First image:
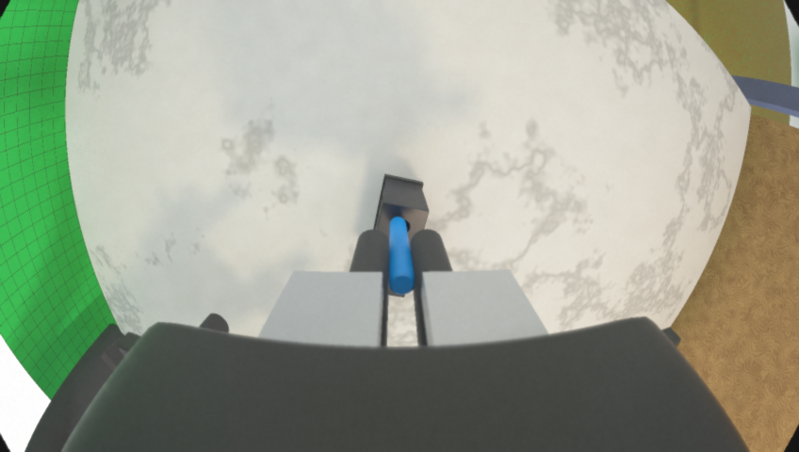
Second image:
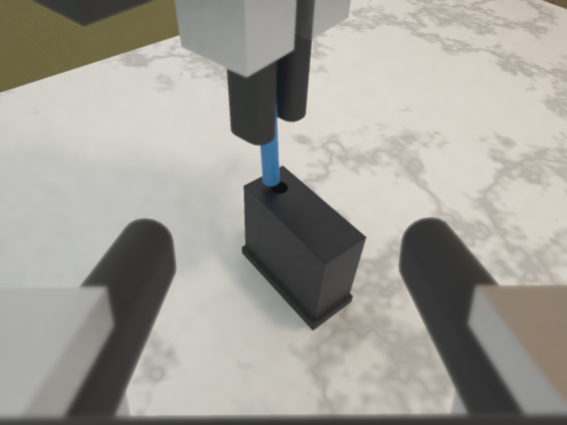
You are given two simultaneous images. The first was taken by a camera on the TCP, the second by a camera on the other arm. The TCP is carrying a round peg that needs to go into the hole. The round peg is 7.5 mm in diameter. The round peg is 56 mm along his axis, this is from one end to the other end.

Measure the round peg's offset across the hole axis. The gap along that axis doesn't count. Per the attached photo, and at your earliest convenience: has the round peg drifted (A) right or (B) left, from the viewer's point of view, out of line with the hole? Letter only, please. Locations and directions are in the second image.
B
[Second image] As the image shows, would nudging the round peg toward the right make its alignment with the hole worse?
No
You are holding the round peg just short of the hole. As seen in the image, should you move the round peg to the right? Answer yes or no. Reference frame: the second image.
Yes
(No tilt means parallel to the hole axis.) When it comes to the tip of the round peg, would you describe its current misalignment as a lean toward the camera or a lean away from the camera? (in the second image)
Toward
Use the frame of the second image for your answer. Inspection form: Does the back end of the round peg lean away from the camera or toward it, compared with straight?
The back end leans 4.1° away from the camera.
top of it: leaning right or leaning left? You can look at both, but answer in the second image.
left
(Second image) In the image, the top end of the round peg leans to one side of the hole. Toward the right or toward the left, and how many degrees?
Toward the left, 4.0°
